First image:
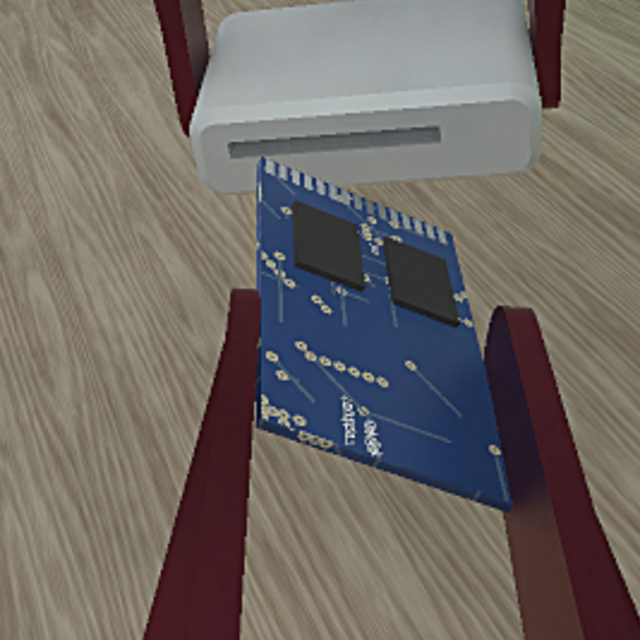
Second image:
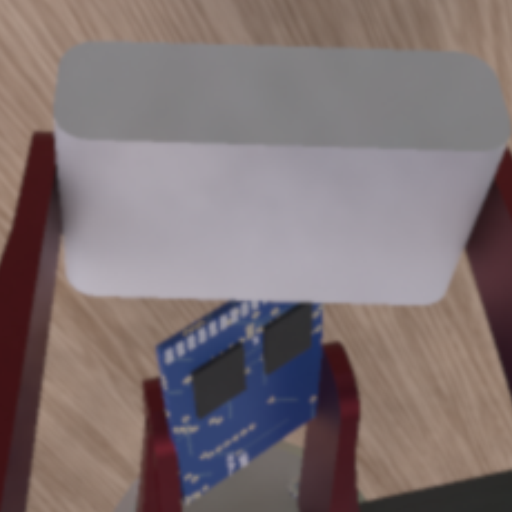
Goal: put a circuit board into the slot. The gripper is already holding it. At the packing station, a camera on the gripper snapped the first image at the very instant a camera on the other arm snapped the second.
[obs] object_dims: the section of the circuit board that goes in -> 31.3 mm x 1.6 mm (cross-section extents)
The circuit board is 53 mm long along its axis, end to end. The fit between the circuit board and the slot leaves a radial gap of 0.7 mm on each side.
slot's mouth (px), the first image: [332, 142]
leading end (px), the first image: [356, 199]
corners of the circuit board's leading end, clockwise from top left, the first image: [261, 155], [451, 232], [445, 240], [256, 164]
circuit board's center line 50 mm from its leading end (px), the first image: [388, 447]
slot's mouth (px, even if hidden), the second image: [223, 265]
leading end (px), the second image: [242, 296]
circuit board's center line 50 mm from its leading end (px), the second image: [251, 448]
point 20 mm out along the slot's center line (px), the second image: [215, 337]
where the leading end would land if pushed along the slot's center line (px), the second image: [249, 252]
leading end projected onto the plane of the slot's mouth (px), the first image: [359, 154]

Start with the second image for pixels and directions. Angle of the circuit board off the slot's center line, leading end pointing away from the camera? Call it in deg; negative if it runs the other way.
0.9

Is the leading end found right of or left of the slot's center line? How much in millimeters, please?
right, 3.4 mm

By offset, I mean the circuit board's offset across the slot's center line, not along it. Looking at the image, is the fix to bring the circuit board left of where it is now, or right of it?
The fix is to bring it left.

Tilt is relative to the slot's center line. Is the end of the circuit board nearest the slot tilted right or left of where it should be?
left

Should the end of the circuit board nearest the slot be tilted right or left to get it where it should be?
right

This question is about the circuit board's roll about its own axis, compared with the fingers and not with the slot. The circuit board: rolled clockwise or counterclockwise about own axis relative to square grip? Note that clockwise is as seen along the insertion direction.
clockwise

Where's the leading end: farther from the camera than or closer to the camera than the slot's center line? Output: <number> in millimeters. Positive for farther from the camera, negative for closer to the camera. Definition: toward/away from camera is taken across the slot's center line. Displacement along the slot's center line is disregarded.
3.0

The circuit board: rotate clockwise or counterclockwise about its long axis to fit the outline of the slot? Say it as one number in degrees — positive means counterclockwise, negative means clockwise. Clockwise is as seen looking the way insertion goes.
34.0

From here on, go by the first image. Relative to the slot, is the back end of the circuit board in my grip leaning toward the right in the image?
Yes

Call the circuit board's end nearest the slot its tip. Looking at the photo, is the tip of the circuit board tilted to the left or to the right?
To the left.
